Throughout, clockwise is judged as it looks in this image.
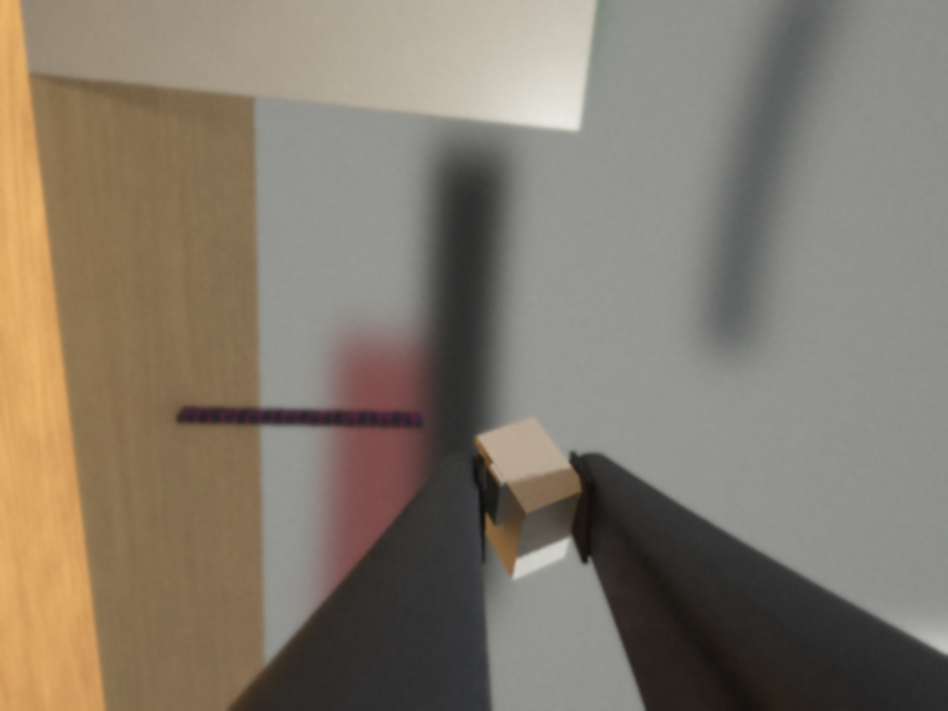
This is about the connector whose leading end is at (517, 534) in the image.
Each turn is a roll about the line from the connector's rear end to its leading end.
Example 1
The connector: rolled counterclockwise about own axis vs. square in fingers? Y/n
yes
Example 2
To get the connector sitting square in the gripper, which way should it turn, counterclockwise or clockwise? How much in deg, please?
26° clockwise
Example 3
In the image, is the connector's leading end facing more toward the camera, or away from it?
away
